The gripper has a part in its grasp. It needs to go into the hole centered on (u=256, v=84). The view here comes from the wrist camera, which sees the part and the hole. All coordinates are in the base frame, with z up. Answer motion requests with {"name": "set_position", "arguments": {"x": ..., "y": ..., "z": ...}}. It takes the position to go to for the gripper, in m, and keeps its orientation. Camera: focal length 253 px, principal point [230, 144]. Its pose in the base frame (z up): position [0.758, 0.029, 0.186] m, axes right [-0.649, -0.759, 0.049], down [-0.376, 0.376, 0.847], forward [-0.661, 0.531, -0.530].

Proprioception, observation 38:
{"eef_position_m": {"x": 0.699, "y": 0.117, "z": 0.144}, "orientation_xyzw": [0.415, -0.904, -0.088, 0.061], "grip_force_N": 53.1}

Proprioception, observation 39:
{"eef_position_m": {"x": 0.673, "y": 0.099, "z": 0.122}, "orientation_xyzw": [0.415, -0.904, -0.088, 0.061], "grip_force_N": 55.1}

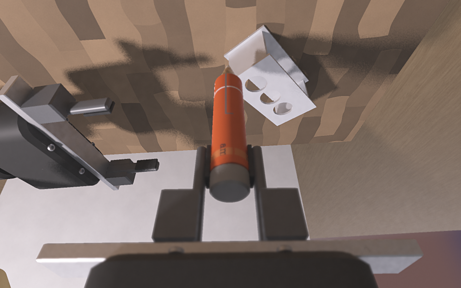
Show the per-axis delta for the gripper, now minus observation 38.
{"x": -0.026, "y": -0.018, "z": -0.022}
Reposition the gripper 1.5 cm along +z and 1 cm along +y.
{"name": "set_position", "arguments": {"x": 0.673, "y": 0.109, "z": 0.137}}
